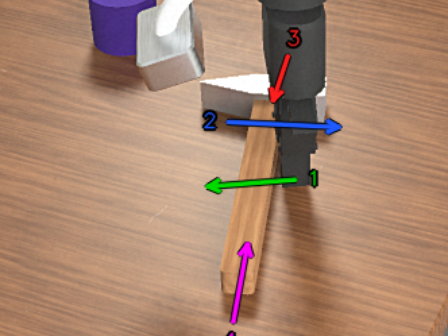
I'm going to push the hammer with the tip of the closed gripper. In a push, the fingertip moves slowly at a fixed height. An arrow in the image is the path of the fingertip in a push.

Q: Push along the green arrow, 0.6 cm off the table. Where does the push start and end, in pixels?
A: From (295, 179) to (208, 186)

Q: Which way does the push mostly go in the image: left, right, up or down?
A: left

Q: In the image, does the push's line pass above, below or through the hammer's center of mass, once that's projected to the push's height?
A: Below it

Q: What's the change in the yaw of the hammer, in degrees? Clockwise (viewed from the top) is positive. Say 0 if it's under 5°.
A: 30
